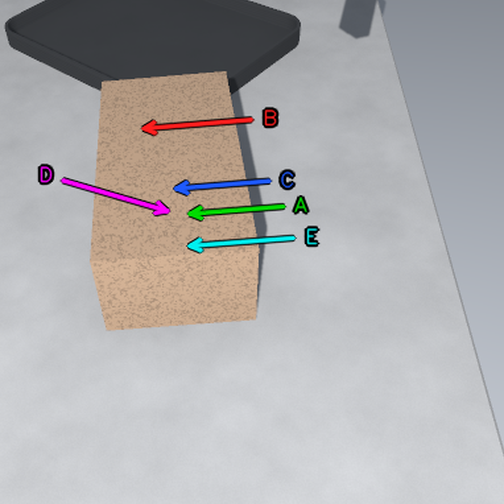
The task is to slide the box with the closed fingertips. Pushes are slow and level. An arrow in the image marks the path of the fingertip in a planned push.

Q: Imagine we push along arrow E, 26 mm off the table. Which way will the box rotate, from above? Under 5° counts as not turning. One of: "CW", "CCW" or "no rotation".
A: CW
